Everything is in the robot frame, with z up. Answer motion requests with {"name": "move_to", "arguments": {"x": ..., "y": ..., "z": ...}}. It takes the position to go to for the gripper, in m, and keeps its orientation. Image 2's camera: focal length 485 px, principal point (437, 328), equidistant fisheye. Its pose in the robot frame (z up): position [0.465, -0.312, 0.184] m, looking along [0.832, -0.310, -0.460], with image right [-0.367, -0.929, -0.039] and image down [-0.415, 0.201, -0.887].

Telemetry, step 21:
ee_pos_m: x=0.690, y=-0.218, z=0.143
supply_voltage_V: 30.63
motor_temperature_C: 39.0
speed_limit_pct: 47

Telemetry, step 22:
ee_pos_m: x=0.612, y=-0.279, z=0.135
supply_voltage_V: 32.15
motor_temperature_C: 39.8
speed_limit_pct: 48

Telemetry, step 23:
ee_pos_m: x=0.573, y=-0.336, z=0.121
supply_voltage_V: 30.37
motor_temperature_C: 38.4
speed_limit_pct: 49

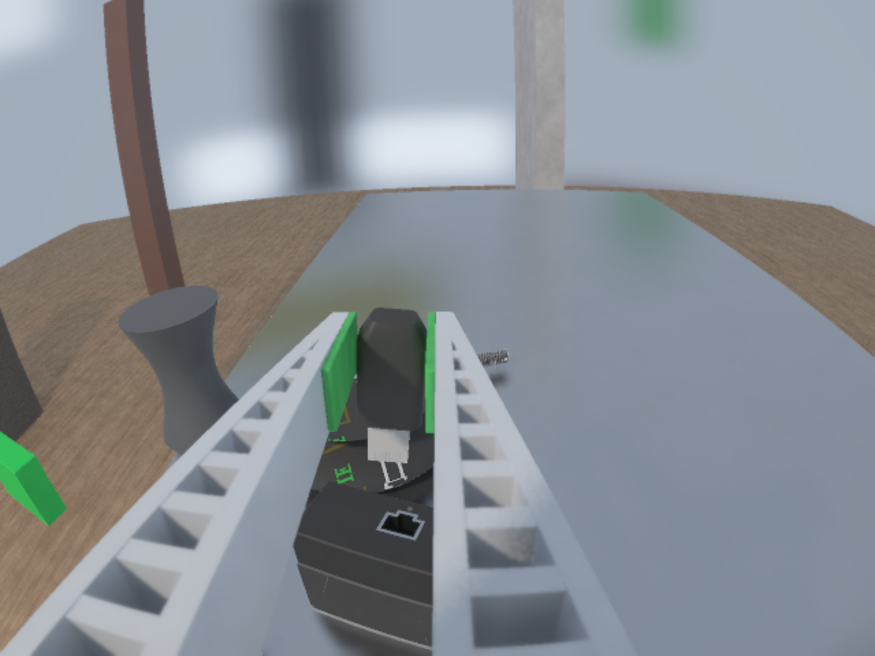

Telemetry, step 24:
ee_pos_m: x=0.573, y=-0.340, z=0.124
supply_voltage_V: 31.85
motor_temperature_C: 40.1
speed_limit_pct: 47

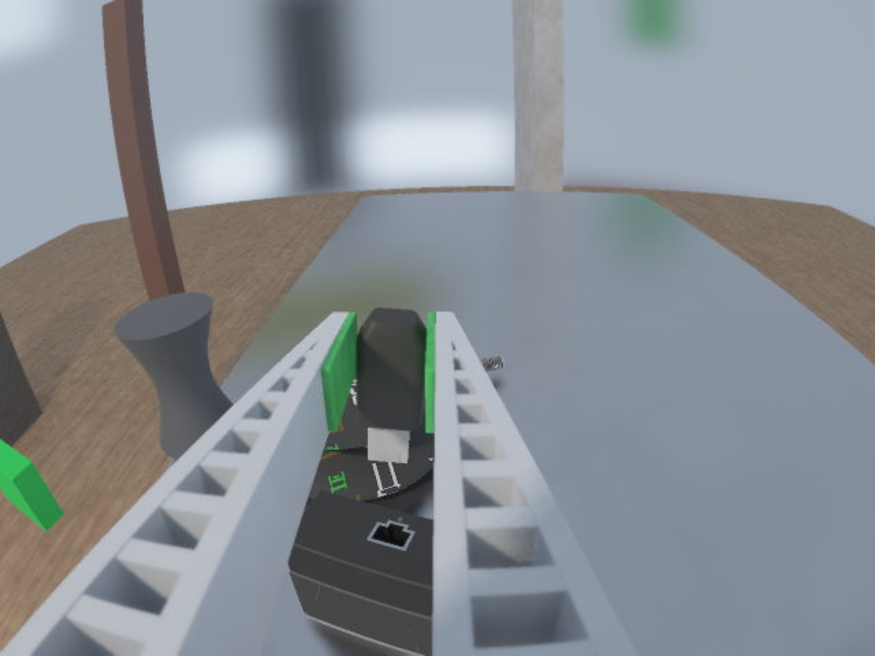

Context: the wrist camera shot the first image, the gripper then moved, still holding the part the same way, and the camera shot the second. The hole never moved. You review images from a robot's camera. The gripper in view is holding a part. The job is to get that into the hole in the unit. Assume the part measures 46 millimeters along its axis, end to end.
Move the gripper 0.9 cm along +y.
{"name": "move_to", "arguments": {"x": 0.573, "y": -0.331, "z": 0.124}}
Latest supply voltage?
31.85 V
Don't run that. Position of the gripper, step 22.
x=0.612, y=-0.279, z=0.135
